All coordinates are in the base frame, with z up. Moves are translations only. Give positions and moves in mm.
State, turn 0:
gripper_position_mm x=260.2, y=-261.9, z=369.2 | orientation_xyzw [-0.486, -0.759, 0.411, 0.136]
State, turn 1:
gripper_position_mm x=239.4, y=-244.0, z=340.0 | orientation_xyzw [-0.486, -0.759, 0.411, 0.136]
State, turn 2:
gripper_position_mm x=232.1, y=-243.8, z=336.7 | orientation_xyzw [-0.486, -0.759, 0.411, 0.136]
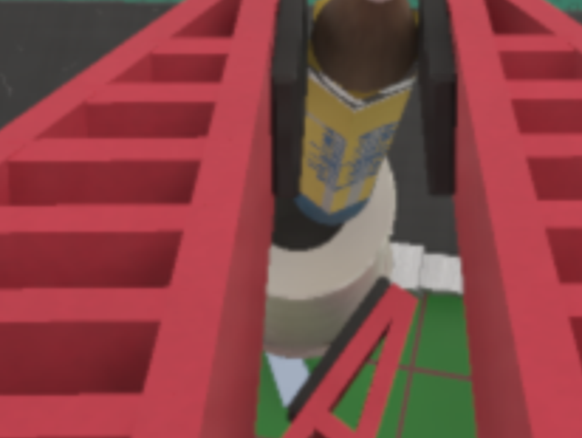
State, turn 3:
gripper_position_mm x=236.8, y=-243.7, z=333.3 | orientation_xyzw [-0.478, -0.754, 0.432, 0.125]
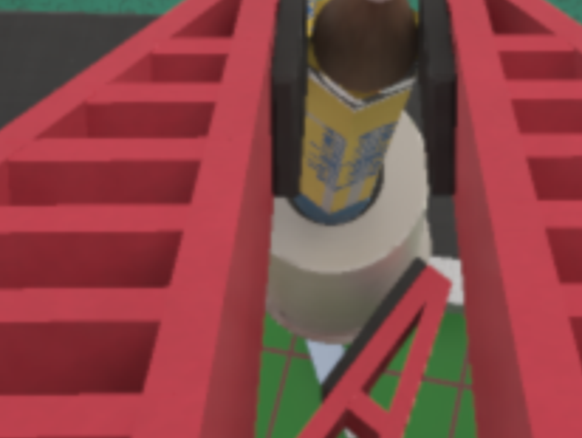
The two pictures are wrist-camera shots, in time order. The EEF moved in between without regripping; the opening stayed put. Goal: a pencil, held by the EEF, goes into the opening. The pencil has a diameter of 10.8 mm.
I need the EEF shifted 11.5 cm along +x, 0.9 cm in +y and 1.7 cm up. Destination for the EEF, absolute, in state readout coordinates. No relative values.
x=351.8, y=-234.7, z=350.3

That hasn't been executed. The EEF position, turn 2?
x=232.1, y=-243.8, z=336.7
